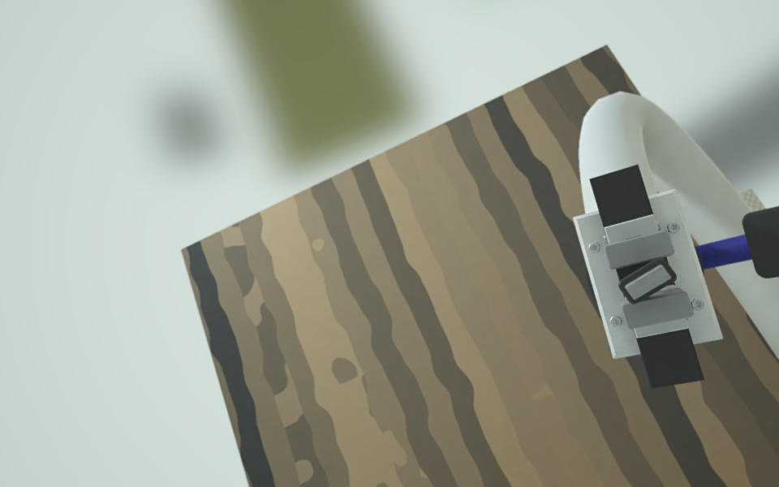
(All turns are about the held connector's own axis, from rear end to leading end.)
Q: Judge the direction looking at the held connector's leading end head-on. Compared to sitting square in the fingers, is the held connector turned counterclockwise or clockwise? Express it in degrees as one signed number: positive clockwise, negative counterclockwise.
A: -19
